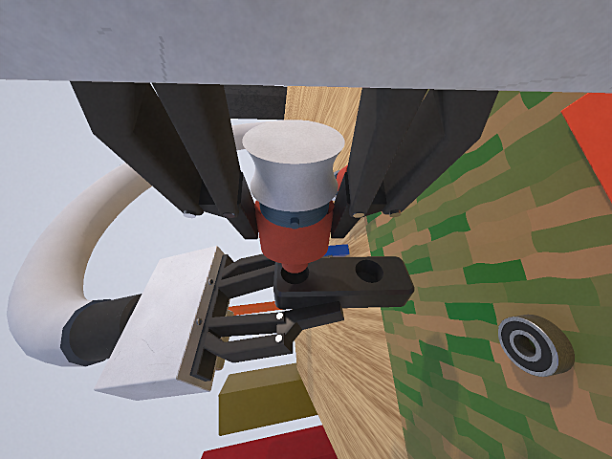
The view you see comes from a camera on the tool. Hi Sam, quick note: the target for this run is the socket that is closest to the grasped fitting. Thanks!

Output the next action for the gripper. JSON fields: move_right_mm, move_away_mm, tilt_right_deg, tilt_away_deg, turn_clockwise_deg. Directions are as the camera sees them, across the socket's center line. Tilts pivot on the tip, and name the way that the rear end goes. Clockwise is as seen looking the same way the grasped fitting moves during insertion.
{"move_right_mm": 0.0, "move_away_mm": 0.0, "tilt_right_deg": 0, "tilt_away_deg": 0, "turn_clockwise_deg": 0}
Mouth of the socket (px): x=295, y=272
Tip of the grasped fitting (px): x=294, y=262
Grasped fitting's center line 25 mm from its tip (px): x=294, y=236
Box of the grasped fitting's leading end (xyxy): [282, 252, 307, 273]
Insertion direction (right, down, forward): [-0.03, 0.71, 0.70]
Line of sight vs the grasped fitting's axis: 38°
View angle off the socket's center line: 35°
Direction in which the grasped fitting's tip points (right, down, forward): [-0.03, 0.71, 0.70]
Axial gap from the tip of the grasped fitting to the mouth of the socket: 11 mm
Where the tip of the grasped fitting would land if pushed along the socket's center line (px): x=295, y=272
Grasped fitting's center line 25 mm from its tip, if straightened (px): x=294, y=236
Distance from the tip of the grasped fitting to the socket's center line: 0 mm
